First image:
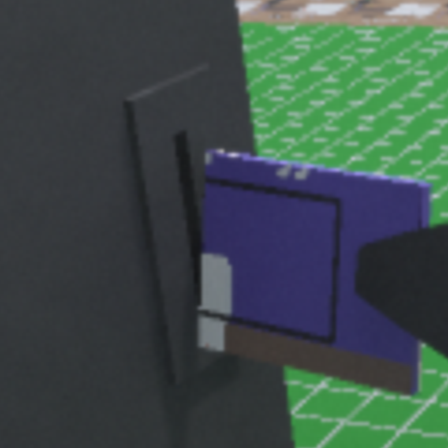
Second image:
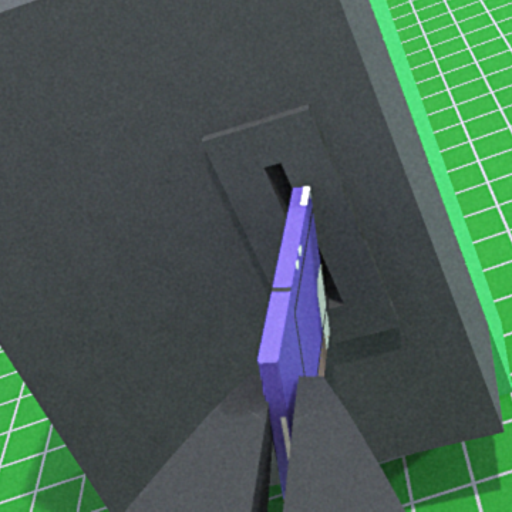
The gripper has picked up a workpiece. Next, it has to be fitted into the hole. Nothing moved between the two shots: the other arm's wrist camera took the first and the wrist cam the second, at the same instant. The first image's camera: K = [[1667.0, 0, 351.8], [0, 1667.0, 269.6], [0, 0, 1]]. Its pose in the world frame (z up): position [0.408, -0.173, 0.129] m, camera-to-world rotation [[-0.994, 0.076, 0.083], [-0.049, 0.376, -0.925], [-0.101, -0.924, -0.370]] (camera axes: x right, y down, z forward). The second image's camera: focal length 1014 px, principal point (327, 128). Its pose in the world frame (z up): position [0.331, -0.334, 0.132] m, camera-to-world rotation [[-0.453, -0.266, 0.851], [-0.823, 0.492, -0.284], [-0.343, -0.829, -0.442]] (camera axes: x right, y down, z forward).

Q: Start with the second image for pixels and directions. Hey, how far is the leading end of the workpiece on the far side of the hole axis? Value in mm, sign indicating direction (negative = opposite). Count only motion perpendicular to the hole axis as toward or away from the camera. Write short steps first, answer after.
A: The second image: leading end at (312, 261), hole at (305, 238)
The first image: leading end at (207, 249), hole at (193, 227)
Let g be the gap along the axis, d the offset away from the second image's camera, and s the offset to the right in the second image
s ≈ 1.2 mm
In the second image it looks 2.9 mm out along the axis: 0.58 g + 0.82 d - 0.01 s = 2.9
In the first image it looks 2.0 mm out along the axis: 0.78 g + 0.01 d + 0.63 s = 2.0
Solving: g = 1.6 mm, d = 2.4 mm
Final answer: 2.4

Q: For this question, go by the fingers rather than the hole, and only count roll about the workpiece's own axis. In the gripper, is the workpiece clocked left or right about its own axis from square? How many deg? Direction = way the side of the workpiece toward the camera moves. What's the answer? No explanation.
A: left, 6°

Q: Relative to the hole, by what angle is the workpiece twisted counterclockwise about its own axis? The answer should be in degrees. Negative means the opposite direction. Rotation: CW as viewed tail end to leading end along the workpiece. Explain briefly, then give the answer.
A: Across its leading end, its midline runs from (304, 261) to (320, 261)
Matched to the hole, that would run from (305, 263) to (319, 259)
So it's rolled about 14° clockwise
Final answer: -14

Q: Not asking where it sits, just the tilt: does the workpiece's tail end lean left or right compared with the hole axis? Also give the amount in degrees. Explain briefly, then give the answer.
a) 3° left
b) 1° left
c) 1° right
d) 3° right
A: Leading end at (312, 261)
30 mm back along its center line: (285, 431)
If it were straight, that would be at (298, 428)
The difference has a component of 12.6 px left
At about 9.27 px/mm, that's 12.6 / 9.27 = 1.4 mm
Its tail end leans asin(1.4 / 30) = 3° that way, so its leading end points right
Final answer: a

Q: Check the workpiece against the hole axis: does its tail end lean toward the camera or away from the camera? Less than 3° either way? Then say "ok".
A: ok

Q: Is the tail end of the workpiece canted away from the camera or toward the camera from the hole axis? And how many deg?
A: away, 1°

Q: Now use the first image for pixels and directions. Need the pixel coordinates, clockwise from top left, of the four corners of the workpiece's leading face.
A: (204, 152), (216, 150), (209, 343), (198, 345)

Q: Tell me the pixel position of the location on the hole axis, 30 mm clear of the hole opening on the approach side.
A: (399, 257)

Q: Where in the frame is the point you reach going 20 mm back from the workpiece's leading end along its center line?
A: (336, 274)

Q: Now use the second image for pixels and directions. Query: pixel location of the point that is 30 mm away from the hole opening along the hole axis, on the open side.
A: (289, 399)

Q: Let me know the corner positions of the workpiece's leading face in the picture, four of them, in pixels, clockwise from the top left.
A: (293, 186), (309, 186), (329, 330), (314, 330)

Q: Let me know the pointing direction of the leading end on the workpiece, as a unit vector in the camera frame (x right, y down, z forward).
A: [0.09, -0.50, 0.86]

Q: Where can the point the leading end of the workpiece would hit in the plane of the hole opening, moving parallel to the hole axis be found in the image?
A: (312, 254)

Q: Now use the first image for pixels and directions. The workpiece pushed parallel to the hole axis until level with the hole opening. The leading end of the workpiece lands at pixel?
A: (196, 247)
